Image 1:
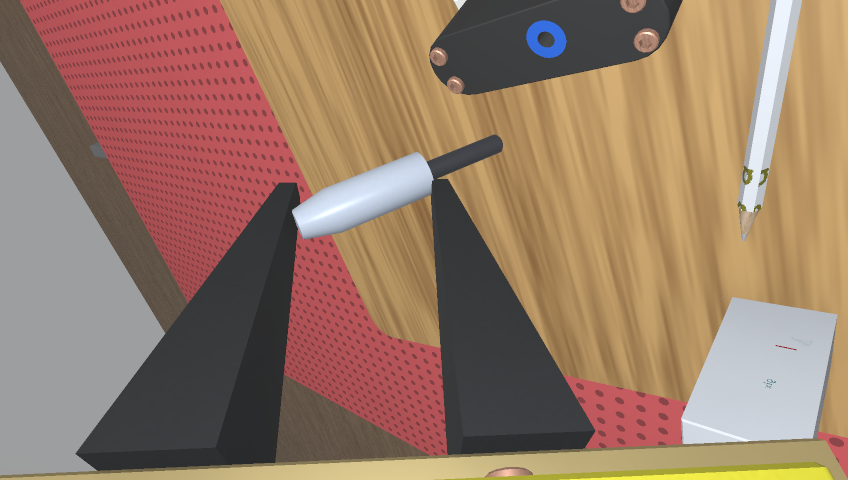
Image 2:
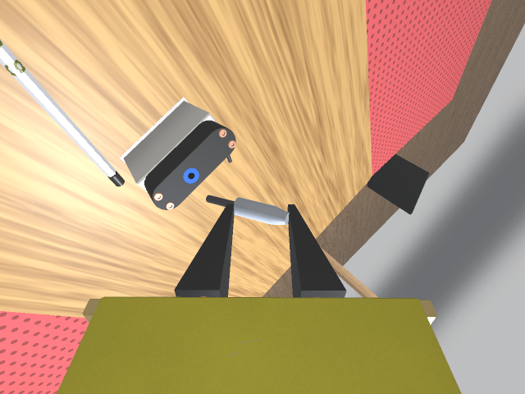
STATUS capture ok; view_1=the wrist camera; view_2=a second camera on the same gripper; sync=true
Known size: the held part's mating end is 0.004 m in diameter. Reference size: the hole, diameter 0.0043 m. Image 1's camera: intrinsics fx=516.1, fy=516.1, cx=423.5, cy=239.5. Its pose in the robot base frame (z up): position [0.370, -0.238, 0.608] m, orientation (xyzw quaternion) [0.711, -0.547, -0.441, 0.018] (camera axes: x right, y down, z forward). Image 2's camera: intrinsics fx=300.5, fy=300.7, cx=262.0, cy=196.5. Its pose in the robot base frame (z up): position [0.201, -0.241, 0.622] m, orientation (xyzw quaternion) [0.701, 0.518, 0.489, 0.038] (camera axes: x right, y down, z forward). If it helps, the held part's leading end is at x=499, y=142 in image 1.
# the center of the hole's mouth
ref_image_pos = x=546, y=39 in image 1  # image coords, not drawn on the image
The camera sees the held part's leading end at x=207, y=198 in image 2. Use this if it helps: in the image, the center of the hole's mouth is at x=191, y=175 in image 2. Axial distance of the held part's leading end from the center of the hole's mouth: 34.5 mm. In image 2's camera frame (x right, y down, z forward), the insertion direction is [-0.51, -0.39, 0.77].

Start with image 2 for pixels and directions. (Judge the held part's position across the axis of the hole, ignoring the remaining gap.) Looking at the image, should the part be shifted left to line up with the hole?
No
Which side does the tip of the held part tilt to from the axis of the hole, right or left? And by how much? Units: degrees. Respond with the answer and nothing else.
Left, 34 deg
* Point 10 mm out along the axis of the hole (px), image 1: x=530, y=65
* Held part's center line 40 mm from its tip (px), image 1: x=321, y=215
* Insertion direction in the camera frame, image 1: [0.46, -0.76, 0.45]
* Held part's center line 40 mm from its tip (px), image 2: x=277, y=216
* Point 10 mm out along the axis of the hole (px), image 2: x=196, y=181
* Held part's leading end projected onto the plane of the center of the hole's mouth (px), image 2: x=186, y=176
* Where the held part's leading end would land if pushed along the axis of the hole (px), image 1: x=556, y=45
